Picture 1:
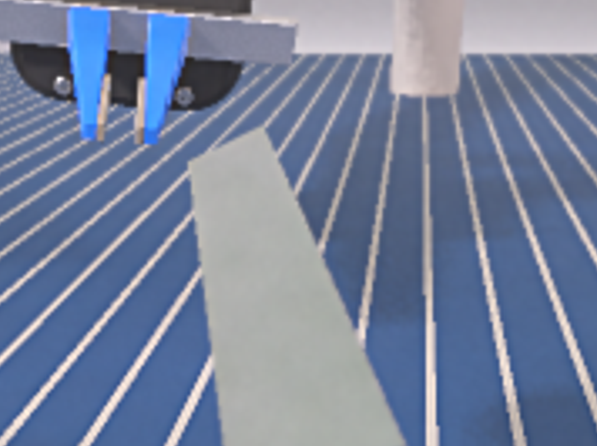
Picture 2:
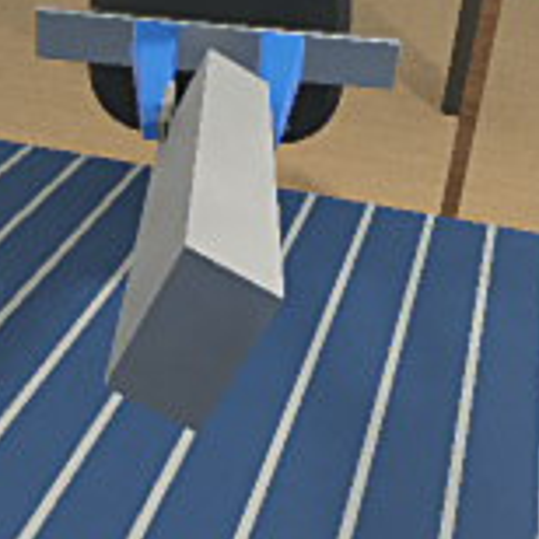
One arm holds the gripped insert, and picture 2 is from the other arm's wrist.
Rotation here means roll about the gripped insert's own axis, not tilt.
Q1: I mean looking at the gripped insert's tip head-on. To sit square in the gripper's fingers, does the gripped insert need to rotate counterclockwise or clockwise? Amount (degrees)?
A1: counterclockwise, 25.2 degrees
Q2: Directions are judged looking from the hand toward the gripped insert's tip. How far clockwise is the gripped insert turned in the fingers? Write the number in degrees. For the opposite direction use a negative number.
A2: -25.2
